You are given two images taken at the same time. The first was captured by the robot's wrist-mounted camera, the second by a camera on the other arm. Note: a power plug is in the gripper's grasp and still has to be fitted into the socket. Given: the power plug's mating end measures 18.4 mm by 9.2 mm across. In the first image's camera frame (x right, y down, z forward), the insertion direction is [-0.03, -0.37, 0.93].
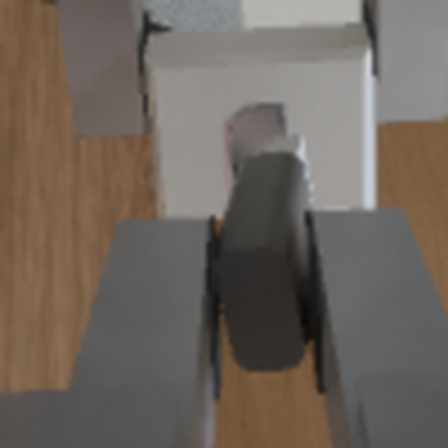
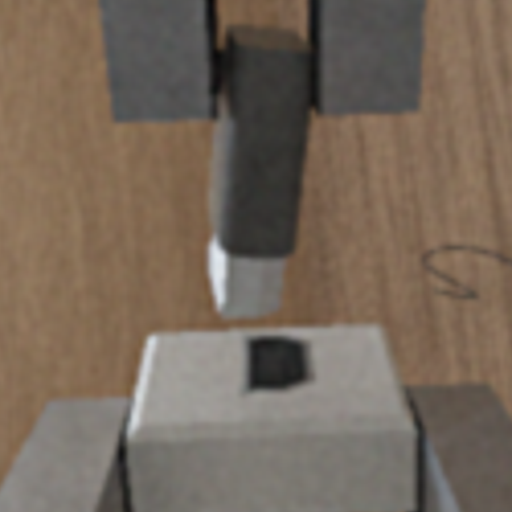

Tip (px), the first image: [284, 183]
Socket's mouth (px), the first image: [256, 155]
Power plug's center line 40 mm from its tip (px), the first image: [260, 311]
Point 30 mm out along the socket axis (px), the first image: [259, 235]
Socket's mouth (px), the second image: [276, 361]
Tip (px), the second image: [244, 293]
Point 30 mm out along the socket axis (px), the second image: [270, 184]
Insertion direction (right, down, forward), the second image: [0.03, 0.93, 0.37]
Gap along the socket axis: 0.0123 m
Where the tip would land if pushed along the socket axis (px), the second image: [247, 362]
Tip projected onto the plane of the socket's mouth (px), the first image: [281, 153]

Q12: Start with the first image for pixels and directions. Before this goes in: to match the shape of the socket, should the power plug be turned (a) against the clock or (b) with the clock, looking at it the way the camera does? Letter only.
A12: b

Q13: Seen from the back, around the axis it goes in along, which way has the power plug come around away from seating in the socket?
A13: Counterclockwise

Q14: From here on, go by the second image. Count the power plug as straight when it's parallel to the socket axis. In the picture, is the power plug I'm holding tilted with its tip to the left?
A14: Yes
